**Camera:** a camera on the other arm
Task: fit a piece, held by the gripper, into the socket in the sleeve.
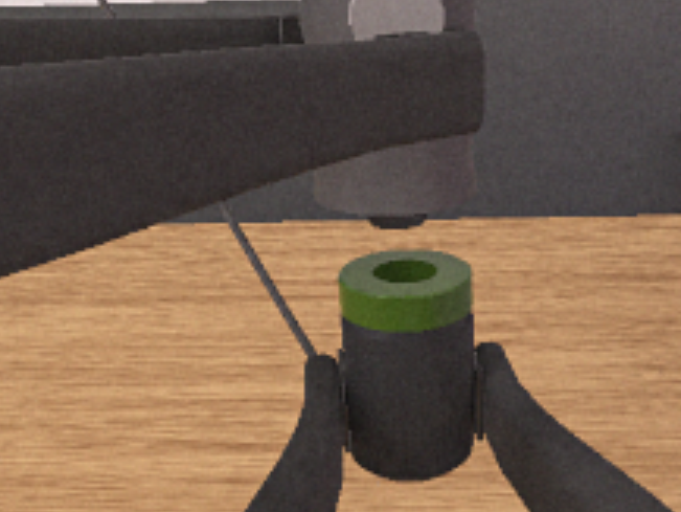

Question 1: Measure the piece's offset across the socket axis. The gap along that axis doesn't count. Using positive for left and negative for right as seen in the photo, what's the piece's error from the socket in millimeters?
+1.1 mm
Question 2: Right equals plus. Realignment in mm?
1.1 mm
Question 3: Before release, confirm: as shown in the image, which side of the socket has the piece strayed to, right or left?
Left
